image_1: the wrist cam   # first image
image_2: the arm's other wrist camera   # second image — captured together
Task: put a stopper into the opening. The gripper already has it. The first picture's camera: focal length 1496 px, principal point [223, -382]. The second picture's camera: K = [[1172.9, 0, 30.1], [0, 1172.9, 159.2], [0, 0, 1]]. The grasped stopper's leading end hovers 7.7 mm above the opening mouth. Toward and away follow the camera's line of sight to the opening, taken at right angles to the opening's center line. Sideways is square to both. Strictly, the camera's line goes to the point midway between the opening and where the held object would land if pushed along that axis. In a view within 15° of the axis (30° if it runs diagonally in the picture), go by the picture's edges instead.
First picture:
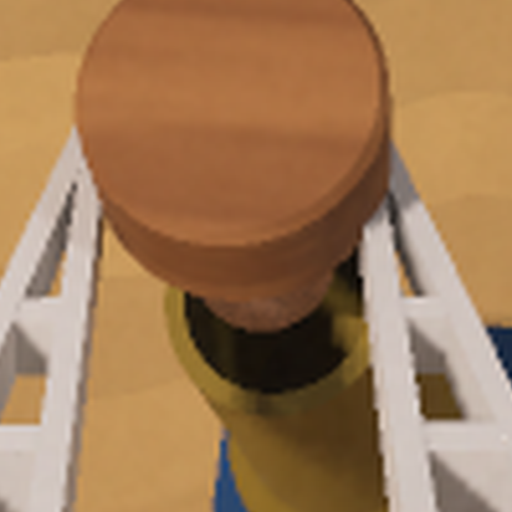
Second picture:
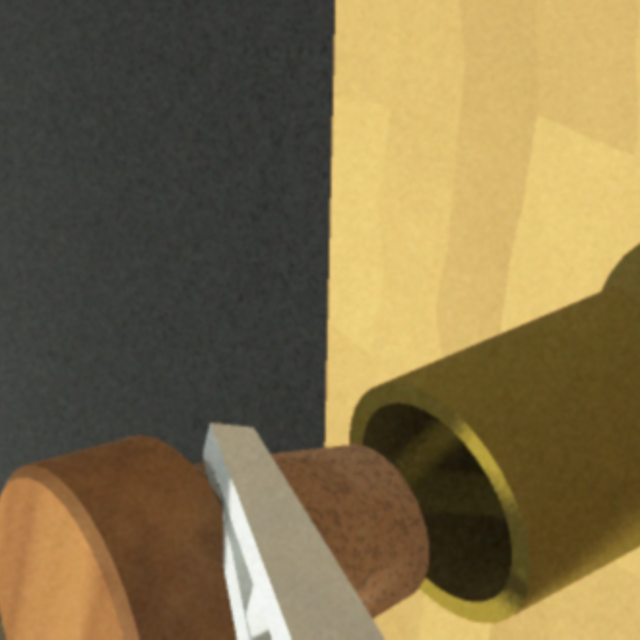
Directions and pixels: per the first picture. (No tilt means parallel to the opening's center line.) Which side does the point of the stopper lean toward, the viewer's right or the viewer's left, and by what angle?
The viewer's left, 7°
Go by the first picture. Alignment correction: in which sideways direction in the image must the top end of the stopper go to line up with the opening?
Left
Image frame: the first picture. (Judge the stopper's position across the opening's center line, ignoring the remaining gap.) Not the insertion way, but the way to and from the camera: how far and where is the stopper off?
1.0 mm too far from the camera
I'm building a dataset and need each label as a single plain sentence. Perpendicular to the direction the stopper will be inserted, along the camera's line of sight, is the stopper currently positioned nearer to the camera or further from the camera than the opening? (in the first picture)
It is positioned further from the camera.
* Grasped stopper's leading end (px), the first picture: [262, 254]
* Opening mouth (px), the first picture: [277, 290]
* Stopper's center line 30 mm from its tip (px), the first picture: [239, 131]
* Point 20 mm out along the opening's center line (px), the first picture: [239, 218]
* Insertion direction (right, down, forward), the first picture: [0.23, 0.70, 0.68]
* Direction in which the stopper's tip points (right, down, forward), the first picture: [0.10, 0.72, 0.69]
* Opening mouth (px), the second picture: [431, 501]
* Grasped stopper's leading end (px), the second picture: [372, 520]
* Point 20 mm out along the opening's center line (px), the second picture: [288, 569]
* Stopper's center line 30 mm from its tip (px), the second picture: [143, 598]
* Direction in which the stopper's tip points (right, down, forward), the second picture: [0.89, -0.13, 0.43]
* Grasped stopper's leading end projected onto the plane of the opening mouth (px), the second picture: [424, 495]
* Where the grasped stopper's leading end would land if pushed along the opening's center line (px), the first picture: [276, 281]
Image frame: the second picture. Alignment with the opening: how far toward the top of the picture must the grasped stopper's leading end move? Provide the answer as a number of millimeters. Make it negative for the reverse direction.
-0.8
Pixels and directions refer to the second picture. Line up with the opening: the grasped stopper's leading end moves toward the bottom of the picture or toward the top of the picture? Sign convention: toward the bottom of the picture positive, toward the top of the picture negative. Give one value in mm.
0.8
